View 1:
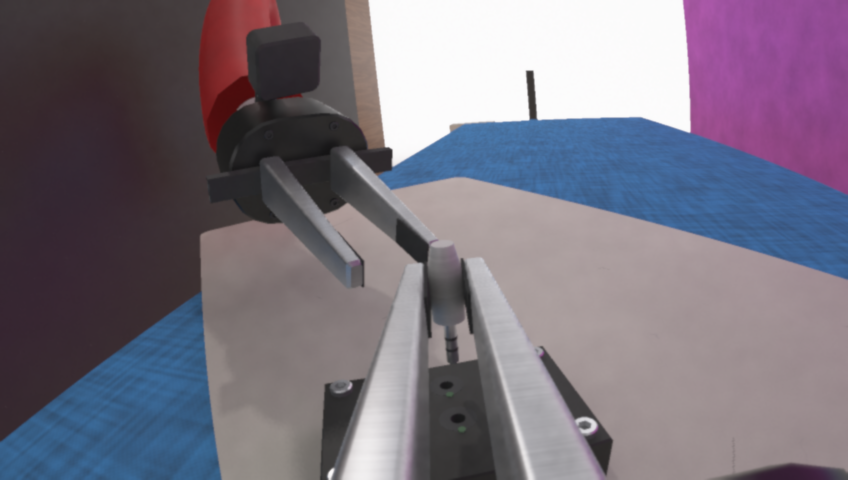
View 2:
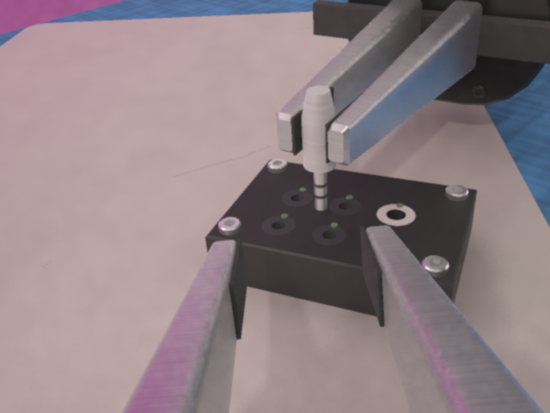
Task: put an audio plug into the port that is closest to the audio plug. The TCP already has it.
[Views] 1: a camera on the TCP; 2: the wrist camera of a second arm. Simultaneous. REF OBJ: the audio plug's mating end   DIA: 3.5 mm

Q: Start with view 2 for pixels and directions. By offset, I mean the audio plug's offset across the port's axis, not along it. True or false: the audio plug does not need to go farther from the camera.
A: True
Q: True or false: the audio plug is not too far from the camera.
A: False
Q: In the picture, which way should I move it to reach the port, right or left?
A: right
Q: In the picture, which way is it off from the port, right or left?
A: left
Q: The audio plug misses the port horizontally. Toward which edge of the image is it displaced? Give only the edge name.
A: left
